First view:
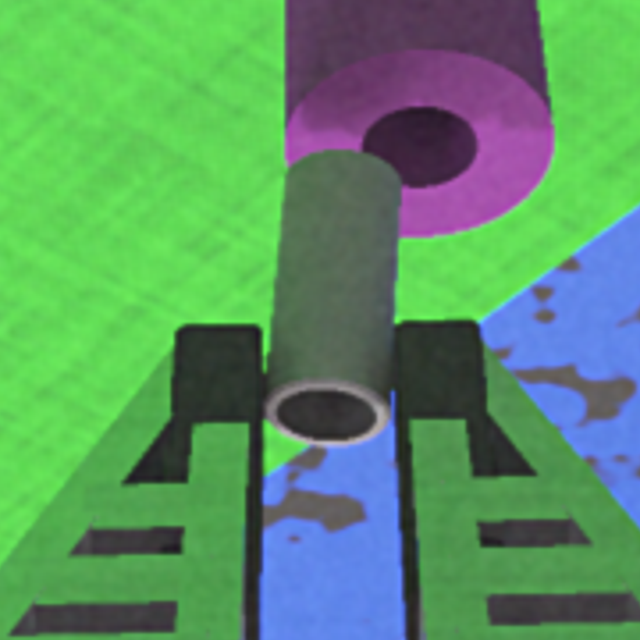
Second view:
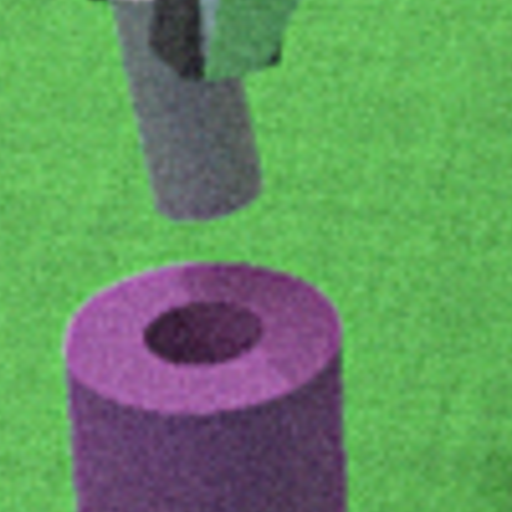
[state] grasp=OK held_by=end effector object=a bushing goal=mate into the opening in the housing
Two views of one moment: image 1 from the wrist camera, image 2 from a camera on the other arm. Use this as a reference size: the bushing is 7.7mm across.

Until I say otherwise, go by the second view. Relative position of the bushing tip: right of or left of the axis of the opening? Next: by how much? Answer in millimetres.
Right, 0.9 mm
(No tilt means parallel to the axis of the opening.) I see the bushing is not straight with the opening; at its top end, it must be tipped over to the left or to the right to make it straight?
It must be tipped to the right.
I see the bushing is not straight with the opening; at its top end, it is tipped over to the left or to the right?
It is tipped to the left.
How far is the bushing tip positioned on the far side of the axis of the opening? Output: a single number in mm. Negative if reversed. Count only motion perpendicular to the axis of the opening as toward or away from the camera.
6.5
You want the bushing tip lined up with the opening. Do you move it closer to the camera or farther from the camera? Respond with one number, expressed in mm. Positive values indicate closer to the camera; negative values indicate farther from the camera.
6.5
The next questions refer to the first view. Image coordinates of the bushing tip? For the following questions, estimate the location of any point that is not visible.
(342, 185)
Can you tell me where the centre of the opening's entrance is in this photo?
(419, 147)
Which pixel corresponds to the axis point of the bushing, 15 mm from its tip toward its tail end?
(328, 384)
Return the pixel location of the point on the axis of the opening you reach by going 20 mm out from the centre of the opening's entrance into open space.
(433, 381)
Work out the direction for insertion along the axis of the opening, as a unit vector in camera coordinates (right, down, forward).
[-0.03, -0.66, 0.75]
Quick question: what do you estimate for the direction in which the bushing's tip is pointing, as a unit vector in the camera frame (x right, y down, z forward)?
[0.05, -0.74, 0.67]
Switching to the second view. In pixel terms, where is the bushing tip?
(209, 193)
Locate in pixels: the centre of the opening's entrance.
(203, 333)
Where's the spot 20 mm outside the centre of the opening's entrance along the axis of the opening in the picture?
(188, 67)
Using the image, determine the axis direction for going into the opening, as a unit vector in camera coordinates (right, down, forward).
[0.01, 0.93, 0.37]
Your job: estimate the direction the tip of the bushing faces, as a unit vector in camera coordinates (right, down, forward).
[0.15, 0.92, 0.36]
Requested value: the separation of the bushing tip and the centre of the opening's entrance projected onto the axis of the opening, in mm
6.9 mm
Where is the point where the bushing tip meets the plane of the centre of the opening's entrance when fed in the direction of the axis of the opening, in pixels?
(213, 281)
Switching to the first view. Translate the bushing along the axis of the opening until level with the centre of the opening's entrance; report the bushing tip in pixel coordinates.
(341, 110)
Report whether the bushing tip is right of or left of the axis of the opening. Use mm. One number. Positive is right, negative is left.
-5.3
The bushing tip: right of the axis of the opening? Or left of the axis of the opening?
Left
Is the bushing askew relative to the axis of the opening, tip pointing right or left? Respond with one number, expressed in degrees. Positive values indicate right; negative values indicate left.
4
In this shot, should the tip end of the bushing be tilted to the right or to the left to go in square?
It should be tilted to the left.
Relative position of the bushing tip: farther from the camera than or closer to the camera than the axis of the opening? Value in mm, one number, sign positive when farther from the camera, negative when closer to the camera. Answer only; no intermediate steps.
-4.0
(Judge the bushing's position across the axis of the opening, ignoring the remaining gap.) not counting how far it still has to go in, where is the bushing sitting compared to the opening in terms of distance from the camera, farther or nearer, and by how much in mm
nearer, 4.0 mm
